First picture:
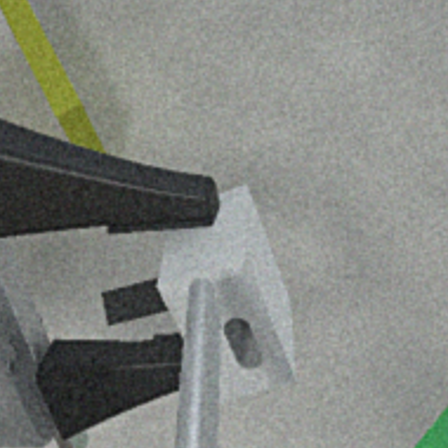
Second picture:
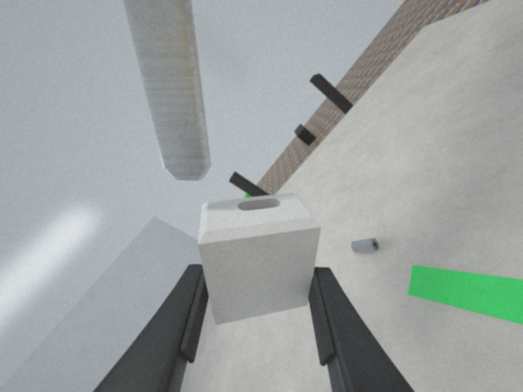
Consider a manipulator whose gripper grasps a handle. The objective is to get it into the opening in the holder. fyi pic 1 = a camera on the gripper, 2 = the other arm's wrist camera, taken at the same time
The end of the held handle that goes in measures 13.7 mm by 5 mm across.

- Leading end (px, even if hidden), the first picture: (205, 297)
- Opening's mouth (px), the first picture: (243, 344)
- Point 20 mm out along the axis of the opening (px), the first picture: (242, 396)
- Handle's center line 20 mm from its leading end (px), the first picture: (202, 353)
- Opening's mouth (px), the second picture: (259, 204)
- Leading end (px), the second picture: (189, 178)
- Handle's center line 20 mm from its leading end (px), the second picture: (176, 104)
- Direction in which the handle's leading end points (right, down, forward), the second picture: [0.00, 0.89, 0.46]
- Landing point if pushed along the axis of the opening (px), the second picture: (196, 211)
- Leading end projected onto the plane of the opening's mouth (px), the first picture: (208, 269)
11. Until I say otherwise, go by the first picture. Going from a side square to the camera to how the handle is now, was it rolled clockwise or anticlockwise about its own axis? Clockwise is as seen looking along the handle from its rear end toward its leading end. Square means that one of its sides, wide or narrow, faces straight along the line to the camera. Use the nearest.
Anticlockwise
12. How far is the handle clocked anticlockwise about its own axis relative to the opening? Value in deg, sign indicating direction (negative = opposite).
-12.3
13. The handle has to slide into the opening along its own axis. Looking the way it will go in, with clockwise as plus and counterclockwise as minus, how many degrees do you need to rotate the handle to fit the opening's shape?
-12.3°
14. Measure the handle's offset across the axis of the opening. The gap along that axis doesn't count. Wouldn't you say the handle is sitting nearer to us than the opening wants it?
Yes
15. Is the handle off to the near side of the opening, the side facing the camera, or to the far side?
near
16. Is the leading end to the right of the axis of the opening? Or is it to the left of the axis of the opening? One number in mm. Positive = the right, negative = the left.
-8.8
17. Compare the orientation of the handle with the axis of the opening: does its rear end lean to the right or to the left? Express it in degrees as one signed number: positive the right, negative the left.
1.1
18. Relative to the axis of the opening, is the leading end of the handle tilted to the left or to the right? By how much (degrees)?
1.1° left
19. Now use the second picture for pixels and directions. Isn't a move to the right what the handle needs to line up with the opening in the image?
Yes
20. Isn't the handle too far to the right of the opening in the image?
No
